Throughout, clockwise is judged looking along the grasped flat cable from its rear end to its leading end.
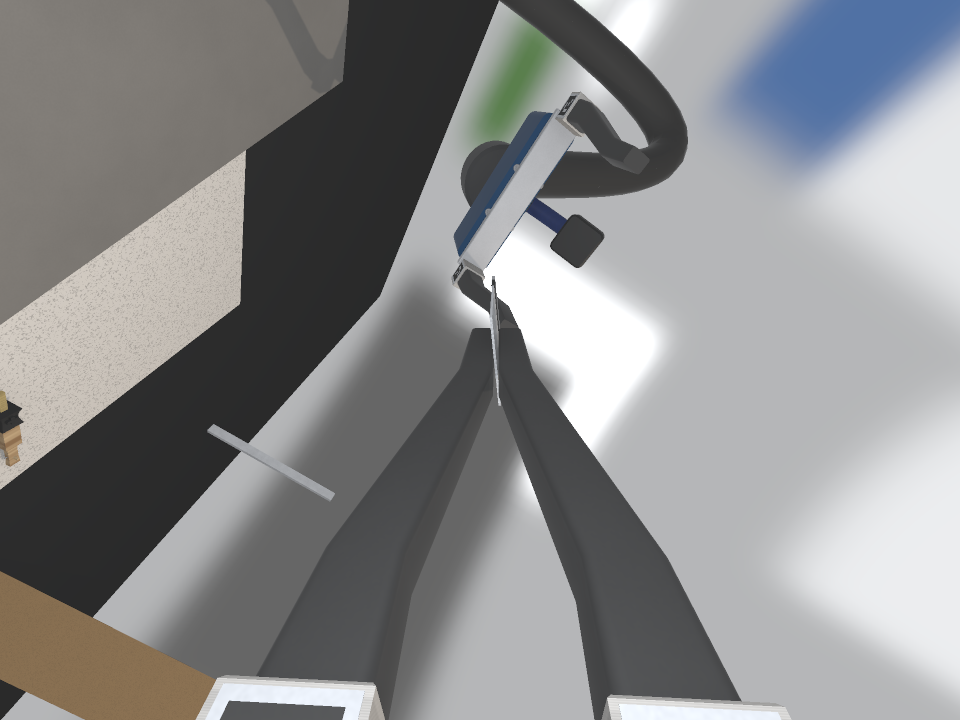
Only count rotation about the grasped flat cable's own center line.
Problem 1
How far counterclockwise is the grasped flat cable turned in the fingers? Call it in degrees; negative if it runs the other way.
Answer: 5
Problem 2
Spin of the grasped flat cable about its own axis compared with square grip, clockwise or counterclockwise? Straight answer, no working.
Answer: Counterclockwise
